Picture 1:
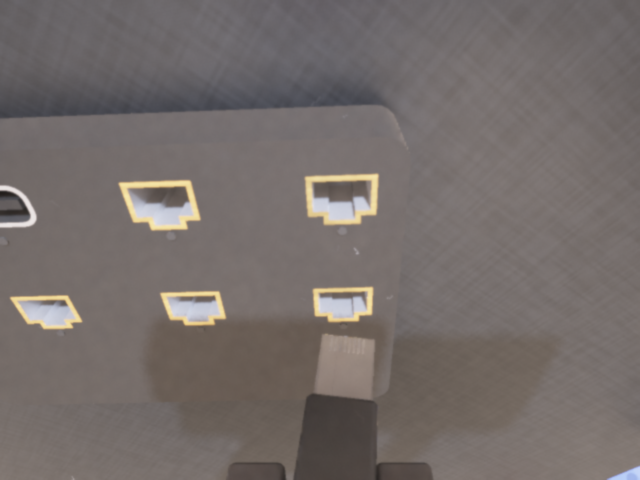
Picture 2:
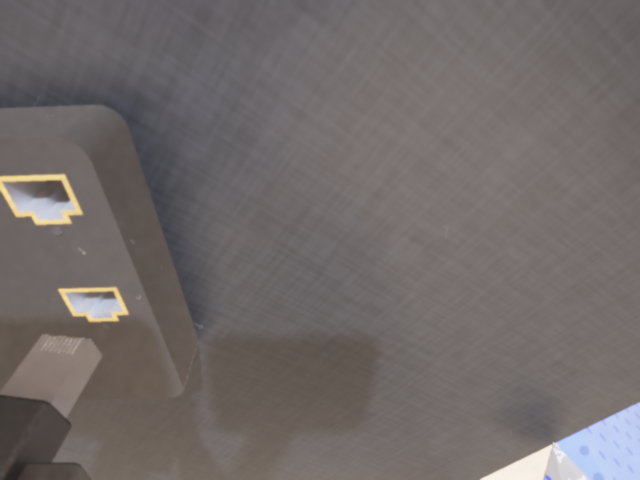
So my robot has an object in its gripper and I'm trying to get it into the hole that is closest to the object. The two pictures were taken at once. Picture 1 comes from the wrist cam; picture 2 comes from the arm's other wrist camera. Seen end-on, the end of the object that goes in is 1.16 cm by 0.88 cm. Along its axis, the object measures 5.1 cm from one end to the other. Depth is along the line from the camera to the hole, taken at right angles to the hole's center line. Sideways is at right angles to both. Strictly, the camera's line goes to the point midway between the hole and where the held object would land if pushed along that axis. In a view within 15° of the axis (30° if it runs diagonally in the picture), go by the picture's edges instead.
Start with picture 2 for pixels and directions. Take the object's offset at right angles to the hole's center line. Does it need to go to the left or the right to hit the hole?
left

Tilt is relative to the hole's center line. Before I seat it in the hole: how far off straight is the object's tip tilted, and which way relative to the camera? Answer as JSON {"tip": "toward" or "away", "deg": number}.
{"tip": "toward", "deg": 10}

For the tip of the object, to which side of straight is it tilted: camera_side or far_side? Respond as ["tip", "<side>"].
["tip", "camera_side"]

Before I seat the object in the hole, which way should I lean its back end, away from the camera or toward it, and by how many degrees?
Toward the camera, by 10 degrees.
